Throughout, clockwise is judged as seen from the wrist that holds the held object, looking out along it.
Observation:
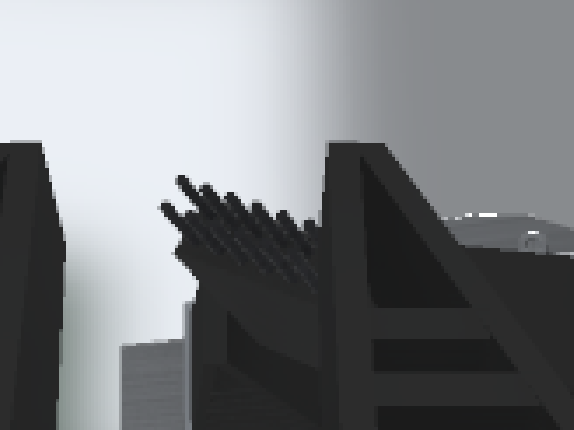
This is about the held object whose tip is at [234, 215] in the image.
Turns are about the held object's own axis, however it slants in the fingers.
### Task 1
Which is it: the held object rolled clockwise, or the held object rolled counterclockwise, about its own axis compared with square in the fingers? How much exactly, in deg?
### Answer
28° counterclockwise
